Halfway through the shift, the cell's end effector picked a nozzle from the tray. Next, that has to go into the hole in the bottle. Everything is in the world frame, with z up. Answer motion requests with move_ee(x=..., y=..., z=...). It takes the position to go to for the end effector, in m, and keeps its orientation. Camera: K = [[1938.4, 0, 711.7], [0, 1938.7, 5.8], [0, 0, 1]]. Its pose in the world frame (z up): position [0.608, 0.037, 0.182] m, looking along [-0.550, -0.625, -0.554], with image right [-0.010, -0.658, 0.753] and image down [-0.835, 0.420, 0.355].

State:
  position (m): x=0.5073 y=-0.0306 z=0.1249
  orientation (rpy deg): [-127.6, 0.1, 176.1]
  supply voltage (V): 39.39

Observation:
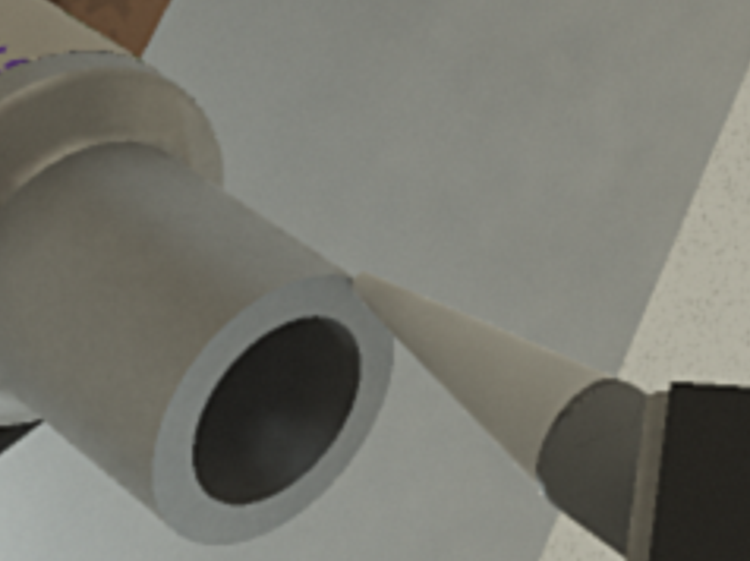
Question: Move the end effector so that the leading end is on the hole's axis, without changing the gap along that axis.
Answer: move_ee(x=0.5002, y=-0.0217, z=0.1249)

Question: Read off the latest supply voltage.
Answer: 39.39 V
